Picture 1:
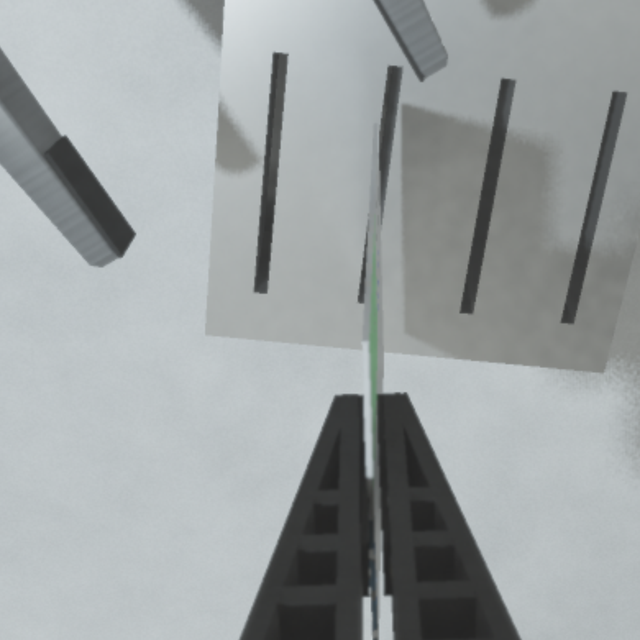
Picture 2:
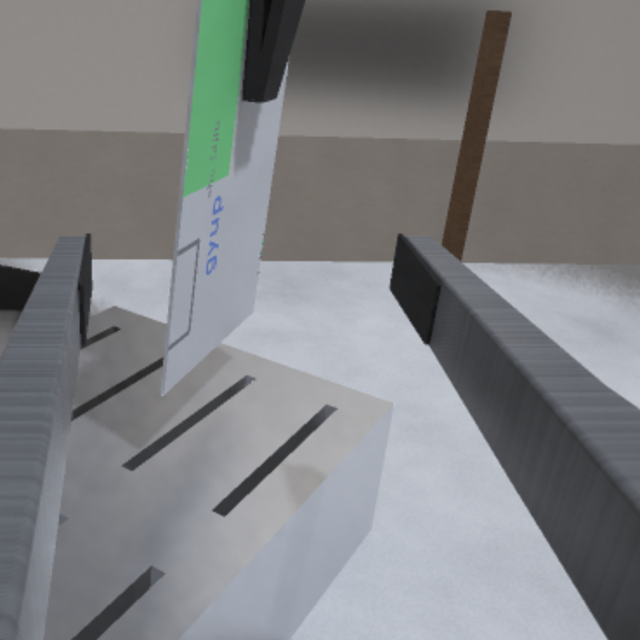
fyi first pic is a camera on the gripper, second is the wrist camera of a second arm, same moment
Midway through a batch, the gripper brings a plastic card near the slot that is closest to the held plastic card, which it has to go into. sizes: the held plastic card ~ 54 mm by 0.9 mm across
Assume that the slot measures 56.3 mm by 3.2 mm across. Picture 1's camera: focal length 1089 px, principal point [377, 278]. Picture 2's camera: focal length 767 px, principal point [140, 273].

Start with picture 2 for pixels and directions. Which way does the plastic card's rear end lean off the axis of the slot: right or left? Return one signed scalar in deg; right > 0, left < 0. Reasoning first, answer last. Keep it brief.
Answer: Leading end at [212, 349]
50 mm back along its center line: [236, 151]
If it were straight, that would be at [228, 150]
The difference has a component of 7.4 px right
At about 4.48 px/mm, that's 7.4 / 4.48 = 1.7 mm
Its rear end leans asin(1.7 / 50) = 2° that way, so its leading end points left
Answer: 2
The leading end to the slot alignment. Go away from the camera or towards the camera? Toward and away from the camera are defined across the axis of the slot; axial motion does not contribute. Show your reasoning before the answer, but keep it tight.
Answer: Picture 2: leading end at [212, 349], slot at [196, 417]
Picture 1: leading end at [379, 246], slot at [379, 190]
Let g be the gap along the axis, d the offset away from picture 2's camera, and s the offset to the right in picture 2
s ≈ 2.6 mm
In picture 2 it looks 17.1 mm out along the axis: 0.85 g + 0.52 d = 17.1
In picture 1 it looks 11.6 mm out along the axis: 0.38 g + 0.87 d + 0.32 s = 11.6
Solving: g = 17.1 mm, d = 4.9 mm
Answer: towards
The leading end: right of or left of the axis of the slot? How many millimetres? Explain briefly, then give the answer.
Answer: Leading end at [212, 349], slot at [196, 417]
Gap along the axis ≈ 17.0 mm
Pushed straight in, it lands at [207, 408]
Its miss has a component of 10.3 px right
Scale that way ≈ 3.96 px/mm
Offset = 10.3 / 3.96 = 2.6 mm
Answer: right, 2.6 mm
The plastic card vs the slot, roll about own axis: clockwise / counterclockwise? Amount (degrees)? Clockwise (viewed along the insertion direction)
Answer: counterclockwise, 8°
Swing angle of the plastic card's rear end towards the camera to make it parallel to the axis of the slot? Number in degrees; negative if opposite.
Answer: -1
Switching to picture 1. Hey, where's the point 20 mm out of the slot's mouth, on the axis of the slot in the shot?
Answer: [381, 228]
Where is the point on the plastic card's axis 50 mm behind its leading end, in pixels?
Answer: [375, 374]
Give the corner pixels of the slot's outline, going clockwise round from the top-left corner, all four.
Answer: [388, 65], [403, 66], [371, 304], [357, 302]
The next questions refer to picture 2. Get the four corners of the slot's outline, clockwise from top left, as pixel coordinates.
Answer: [120, 465], [246, 374], [257, 378], [132, 471]
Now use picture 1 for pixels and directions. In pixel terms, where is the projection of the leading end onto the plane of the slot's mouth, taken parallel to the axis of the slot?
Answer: [377, 214]
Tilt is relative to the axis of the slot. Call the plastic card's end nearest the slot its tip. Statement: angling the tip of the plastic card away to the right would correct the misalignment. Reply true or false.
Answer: false
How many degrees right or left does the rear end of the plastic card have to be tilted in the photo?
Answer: 2° right.
